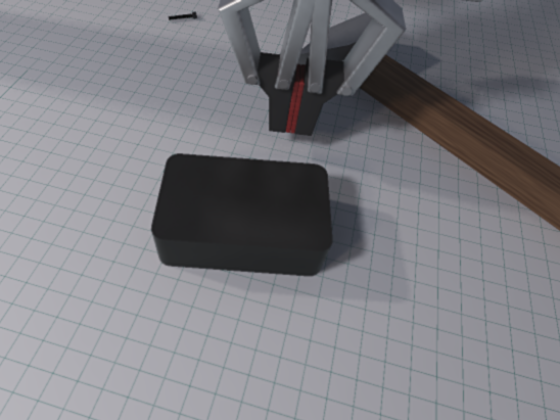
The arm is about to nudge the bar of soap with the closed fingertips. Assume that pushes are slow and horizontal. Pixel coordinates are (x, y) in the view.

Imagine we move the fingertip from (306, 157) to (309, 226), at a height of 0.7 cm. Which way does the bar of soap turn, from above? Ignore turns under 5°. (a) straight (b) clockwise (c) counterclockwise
b
